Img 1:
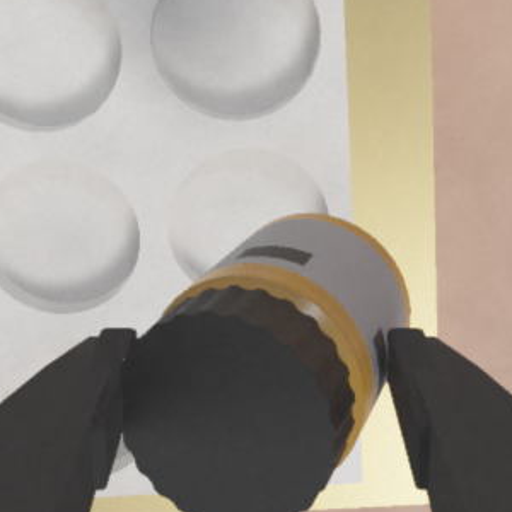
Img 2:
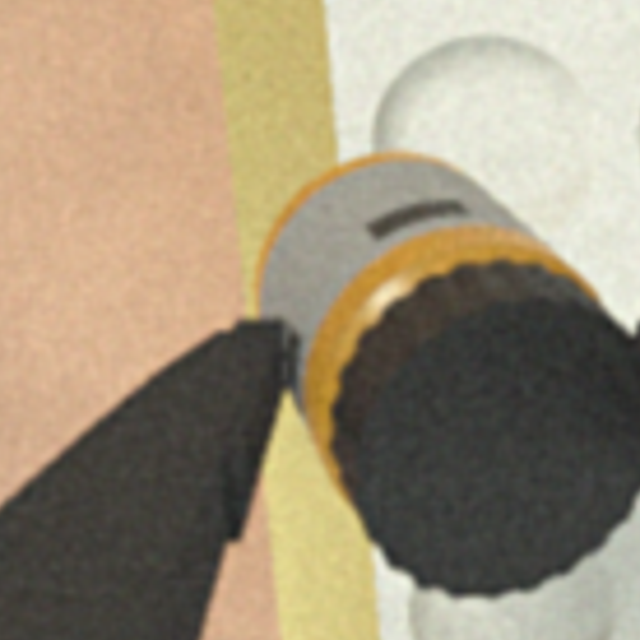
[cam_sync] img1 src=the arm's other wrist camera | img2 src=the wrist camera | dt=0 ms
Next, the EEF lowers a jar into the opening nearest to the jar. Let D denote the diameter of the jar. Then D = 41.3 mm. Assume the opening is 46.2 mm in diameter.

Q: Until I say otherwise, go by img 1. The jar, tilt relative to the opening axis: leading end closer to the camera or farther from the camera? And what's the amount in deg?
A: farther, 1°

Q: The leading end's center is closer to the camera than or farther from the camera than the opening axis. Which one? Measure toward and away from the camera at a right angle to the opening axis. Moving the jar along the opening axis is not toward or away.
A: closer

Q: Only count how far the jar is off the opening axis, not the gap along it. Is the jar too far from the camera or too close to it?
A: Too close to the camera, by 2.0 mm.
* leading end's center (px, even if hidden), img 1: [319, 300]
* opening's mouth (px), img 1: [248, 227]
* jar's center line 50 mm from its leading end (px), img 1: [234, 406]
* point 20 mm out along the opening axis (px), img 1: [247, 251]
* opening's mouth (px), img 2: [484, 147]
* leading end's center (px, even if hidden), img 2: [382, 273]
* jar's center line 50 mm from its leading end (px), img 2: [497, 426]
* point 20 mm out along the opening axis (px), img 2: [486, 178]
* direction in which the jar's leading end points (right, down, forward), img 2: [-0.34, -0.23, 0.91]
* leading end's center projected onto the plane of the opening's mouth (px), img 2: [401, 159]
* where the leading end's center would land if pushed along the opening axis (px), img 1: [308, 218]

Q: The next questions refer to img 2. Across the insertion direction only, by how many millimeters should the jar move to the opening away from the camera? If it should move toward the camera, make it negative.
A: -3.7 mm
